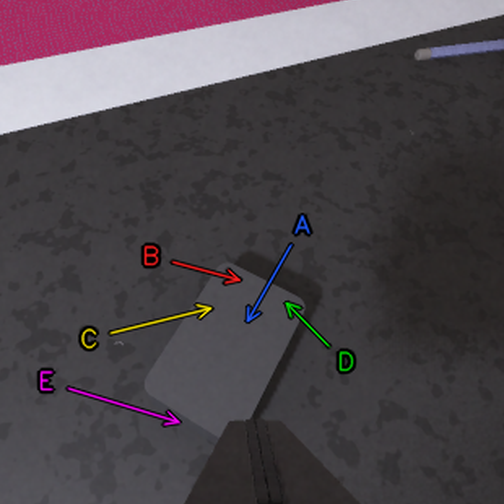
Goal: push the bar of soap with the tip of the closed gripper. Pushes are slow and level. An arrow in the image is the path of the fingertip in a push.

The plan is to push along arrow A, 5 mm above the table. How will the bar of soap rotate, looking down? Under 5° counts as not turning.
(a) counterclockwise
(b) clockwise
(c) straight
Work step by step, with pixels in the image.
The push goes from [291, 244] to [247, 321].
In the image, it goes mostly down.
The center of mass is at [228, 350]. Projected to the push's height, it's at [227, 355].
The push's line passes through the center of mass.
Pushing down, through the center of mass, slides it with almost no turn.
Answer: c
